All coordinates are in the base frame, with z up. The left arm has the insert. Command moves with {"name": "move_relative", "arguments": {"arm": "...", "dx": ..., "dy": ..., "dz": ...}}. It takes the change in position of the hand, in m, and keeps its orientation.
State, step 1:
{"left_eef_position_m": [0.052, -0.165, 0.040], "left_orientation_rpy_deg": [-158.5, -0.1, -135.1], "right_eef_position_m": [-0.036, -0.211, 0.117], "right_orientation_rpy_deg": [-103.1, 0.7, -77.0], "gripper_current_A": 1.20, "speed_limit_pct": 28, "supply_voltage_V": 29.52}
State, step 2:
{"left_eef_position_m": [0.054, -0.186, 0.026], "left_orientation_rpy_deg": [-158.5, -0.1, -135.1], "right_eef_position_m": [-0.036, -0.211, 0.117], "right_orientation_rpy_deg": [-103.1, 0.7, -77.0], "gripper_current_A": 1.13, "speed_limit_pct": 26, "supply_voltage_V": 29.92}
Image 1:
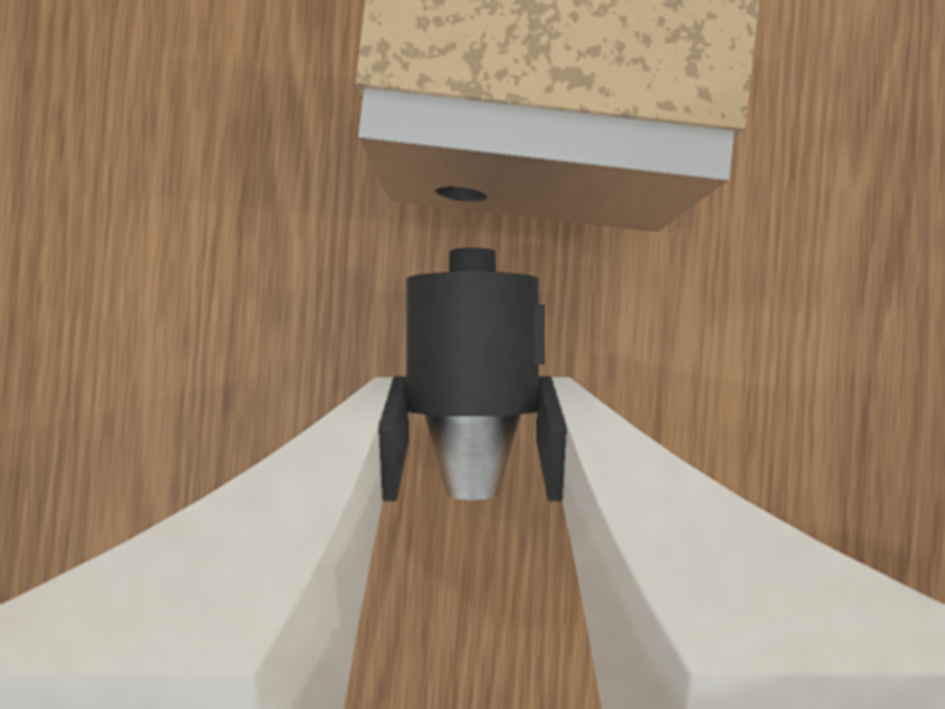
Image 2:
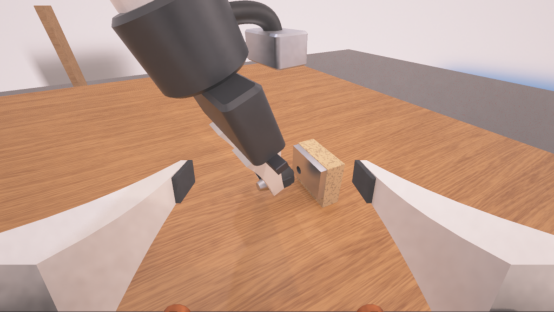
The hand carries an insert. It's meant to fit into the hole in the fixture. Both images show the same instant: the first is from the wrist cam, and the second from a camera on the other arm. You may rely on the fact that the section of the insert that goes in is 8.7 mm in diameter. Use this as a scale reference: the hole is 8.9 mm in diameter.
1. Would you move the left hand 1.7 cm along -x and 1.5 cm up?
{"name": "move_relative", "arguments": {"arm": "left", "dx": -0.017, "dy": 0.000, "dz": 0.015}}
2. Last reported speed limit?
26%
